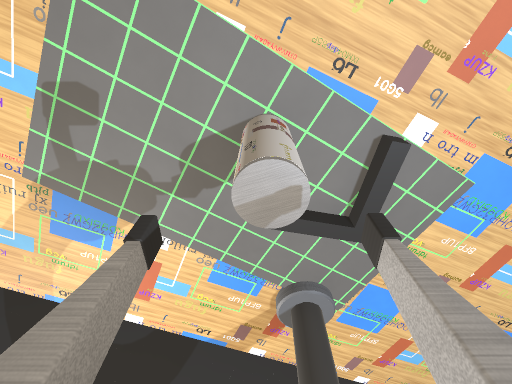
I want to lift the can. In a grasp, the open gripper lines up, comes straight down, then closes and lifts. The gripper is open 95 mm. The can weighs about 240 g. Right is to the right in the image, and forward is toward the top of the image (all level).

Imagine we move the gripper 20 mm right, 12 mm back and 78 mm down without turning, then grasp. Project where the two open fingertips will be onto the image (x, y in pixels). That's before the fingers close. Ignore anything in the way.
(224, 180) and (351, 179)

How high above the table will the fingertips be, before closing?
109 mm

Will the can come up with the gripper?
Yes.

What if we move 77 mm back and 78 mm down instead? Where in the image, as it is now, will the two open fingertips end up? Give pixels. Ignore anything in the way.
(205, 247) and (314, 246)

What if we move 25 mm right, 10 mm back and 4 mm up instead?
(214, 252) and (415, 251)

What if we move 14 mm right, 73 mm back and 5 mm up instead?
(203, 336) and (366, 336)

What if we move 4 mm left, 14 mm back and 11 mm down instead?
(164, 239) and (343, 238)
